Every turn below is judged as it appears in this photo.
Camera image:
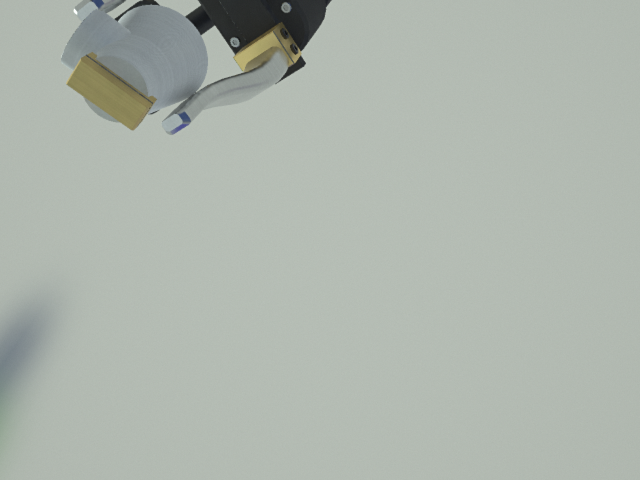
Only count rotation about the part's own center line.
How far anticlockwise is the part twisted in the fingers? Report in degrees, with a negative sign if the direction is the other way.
+18.8
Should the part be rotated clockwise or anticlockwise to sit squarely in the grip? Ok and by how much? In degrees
Clockwise, 18.8°
